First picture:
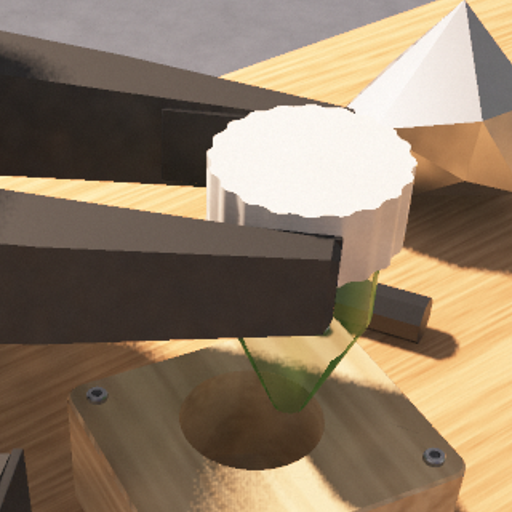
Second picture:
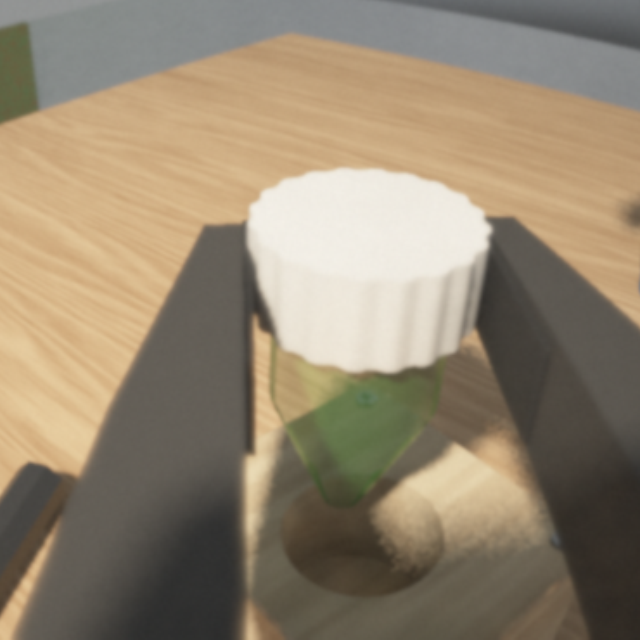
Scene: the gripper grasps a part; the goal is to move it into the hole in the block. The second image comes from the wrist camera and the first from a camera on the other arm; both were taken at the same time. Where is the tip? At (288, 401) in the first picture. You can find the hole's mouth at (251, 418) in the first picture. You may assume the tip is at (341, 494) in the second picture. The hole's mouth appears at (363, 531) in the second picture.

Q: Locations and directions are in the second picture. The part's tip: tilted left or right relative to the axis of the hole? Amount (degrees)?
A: left, 1°
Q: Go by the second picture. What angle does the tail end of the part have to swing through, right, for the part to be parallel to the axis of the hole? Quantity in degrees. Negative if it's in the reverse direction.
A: -1
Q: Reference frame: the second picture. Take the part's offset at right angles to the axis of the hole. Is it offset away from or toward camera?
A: Away
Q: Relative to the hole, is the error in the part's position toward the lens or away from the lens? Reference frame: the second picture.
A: Away from the lens
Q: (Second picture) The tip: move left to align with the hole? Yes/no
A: no
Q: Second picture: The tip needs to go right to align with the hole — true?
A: yes
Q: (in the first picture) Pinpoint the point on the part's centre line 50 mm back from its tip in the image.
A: (309, 177)
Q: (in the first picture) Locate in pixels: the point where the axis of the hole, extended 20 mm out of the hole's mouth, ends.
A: (257, 337)
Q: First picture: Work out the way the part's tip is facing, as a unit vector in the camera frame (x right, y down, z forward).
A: [0.01, 0.69, 0.72]
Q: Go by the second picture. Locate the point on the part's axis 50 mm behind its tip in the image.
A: (368, 240)
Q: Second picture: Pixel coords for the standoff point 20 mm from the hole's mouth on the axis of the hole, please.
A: (373, 447)
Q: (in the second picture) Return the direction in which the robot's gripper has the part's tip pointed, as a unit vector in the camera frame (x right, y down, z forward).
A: [0.04, 0.89, 0.46]
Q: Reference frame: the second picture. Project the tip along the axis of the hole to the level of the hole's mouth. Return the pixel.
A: (340, 504)
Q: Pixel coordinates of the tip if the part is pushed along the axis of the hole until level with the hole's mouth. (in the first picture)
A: (287, 411)
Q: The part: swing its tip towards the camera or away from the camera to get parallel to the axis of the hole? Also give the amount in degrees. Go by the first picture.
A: towards, 1°
